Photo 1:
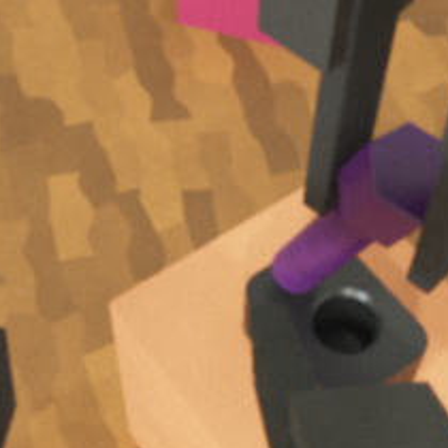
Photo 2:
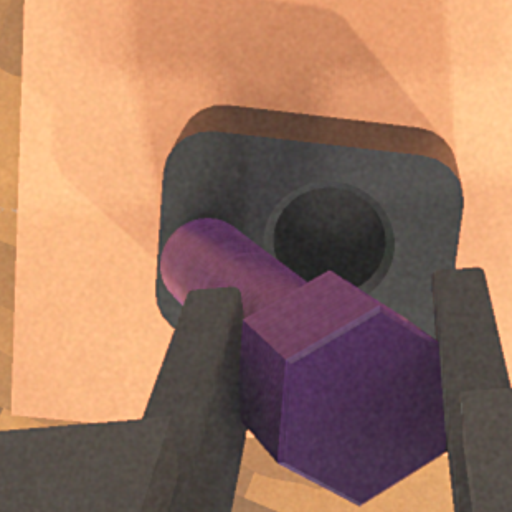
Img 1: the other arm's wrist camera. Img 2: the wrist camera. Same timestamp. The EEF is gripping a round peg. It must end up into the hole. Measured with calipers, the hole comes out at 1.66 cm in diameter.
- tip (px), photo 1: (295, 268)
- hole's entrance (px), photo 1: (345, 320)
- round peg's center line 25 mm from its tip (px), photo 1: (335, 236)
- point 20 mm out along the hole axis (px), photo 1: (356, 278)
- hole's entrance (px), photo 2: (329, 244)
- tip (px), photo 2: (205, 262)
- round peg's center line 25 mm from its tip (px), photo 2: (258, 309)
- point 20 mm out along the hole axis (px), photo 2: (325, 289)
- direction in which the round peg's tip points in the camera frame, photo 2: [-0.43, -0.25, 0.87]
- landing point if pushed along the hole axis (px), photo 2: (209, 251)
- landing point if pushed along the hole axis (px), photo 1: (294, 279)
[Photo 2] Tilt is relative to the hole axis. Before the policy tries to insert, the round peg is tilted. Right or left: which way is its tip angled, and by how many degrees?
Left, 20 degrees
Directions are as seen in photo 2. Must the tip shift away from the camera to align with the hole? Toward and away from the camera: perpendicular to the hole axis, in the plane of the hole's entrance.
no
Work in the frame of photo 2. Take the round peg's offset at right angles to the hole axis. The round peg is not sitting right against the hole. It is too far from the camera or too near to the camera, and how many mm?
Too far from the camera, by 5 mm.
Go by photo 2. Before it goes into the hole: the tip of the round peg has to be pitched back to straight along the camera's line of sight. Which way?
Toward the lens
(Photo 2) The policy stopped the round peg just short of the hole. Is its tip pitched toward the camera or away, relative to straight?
Its tip is pitched away from the camera.
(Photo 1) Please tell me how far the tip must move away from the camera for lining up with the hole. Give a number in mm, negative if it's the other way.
-9
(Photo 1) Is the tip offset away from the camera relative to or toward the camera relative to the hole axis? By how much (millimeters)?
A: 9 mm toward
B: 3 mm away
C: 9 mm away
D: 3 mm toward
C
